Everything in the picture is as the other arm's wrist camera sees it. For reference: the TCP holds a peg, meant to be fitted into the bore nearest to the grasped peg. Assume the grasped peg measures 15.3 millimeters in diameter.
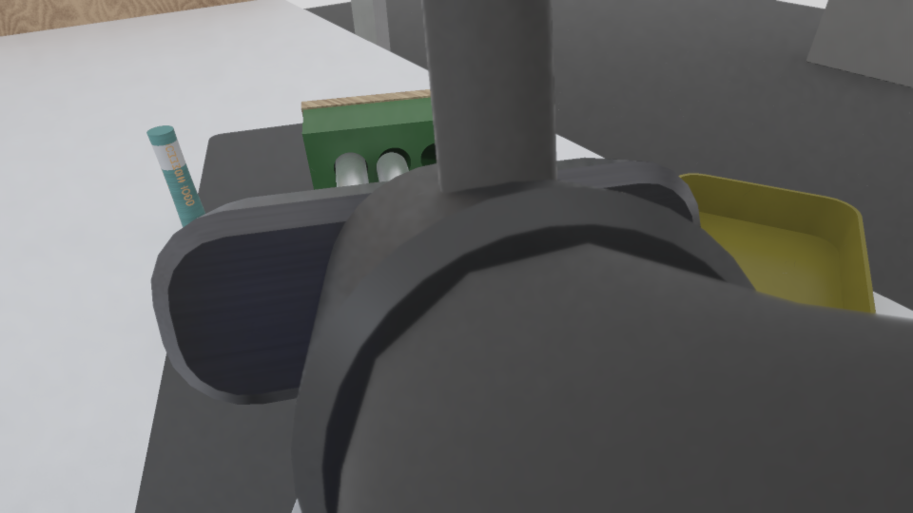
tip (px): (391, 167)
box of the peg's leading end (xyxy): [376, 152, 406, 181]
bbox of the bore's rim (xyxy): [377, 147, 411, 178]
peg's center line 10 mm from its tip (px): (393, 174)
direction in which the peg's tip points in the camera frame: [-0.20, -0.54, 0.82]
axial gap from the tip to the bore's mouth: 3.6 mm
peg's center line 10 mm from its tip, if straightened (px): (393, 176)
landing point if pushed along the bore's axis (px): (390, 163)
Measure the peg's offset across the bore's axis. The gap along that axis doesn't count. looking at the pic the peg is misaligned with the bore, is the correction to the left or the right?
to the right
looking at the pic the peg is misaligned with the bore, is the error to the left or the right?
to the left
